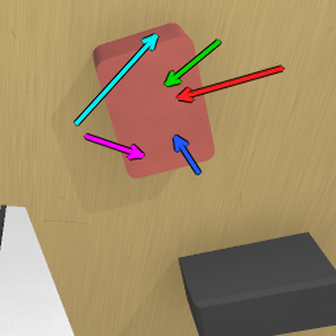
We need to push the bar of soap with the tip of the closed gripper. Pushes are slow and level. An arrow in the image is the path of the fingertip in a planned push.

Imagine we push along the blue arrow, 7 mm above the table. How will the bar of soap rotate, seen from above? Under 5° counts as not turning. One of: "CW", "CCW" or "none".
none
